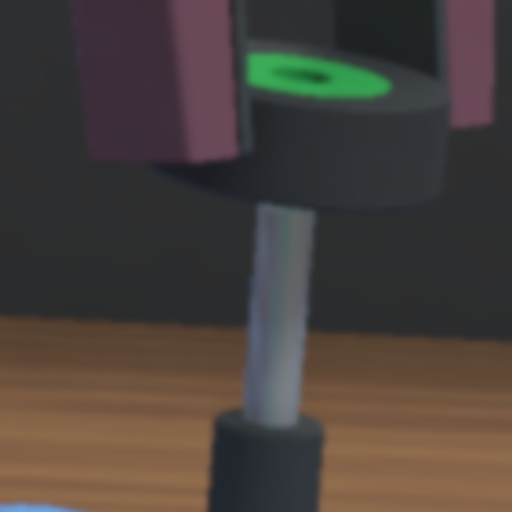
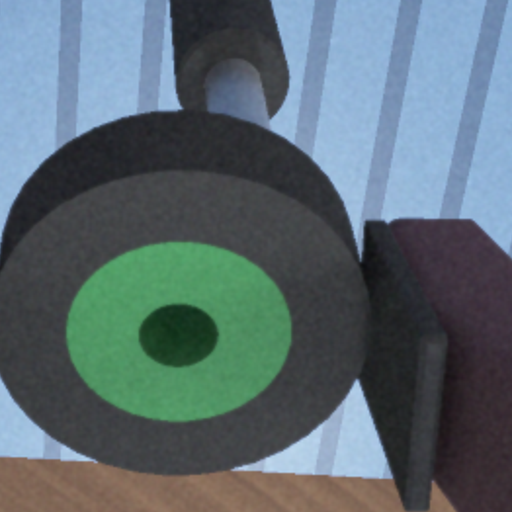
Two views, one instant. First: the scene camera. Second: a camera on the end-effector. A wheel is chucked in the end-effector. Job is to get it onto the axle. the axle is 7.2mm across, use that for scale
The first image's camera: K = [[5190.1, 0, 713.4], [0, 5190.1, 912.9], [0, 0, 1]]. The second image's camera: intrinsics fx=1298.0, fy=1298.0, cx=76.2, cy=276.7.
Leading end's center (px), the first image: (289, 175)
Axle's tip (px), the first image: (286, 207)
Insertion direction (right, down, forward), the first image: [-0.10, 0.95, 0.31]
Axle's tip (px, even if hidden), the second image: (249, 186)
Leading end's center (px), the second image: (175, 263)
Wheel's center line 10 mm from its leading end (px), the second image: (177, 318)
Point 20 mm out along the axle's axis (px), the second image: (264, 282)
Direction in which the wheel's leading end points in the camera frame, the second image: [0.04, -0.57, 0.82]
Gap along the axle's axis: 6 mm
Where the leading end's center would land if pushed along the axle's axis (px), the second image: (174, 235)
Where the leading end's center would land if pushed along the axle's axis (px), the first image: (285, 223)
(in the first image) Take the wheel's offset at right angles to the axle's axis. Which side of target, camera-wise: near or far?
Near.
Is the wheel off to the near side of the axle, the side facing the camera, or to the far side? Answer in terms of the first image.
near
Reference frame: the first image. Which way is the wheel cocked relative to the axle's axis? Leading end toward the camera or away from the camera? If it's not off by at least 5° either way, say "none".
none
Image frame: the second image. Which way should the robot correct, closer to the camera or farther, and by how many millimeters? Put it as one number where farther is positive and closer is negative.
-5 mm
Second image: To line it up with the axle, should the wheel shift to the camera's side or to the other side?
the camera's side
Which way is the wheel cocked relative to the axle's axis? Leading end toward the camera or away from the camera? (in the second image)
Toward
